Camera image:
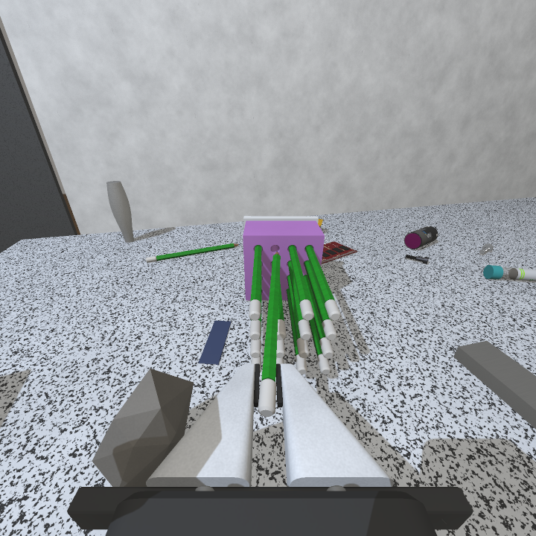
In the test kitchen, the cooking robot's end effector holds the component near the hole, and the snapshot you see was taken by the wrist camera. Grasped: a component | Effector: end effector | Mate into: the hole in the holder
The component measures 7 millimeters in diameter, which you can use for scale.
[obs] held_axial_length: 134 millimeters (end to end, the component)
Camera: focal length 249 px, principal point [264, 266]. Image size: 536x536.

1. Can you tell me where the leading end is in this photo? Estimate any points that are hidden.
[277, 251]

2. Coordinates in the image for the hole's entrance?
[275, 249]

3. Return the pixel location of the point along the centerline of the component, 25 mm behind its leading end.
[276, 266]

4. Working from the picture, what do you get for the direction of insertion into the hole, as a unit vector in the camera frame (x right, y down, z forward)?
[0.00, -0.47, 0.88]

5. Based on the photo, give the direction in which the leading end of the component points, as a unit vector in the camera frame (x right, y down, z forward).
[0.08, -0.53, 0.85]

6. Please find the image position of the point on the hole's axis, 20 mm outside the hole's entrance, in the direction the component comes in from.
[276, 258]

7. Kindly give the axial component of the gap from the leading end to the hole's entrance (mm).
17.9

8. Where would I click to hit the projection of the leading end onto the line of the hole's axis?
[276, 257]

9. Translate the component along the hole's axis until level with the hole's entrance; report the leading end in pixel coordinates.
[276, 243]

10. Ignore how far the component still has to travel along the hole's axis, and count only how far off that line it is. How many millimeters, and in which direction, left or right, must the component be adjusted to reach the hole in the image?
1.5 mm, left

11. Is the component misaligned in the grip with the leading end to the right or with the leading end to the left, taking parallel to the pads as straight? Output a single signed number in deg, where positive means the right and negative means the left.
+4

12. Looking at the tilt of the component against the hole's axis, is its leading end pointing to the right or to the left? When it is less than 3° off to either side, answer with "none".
Right

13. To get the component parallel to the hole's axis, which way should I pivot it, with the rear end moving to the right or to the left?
Right

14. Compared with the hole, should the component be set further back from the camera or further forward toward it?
Further back

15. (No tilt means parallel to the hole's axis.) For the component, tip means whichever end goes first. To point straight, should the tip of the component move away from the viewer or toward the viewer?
away

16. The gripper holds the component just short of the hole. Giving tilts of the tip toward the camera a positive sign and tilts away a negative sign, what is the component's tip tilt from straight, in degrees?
+3°

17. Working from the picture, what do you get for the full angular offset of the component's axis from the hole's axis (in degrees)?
6
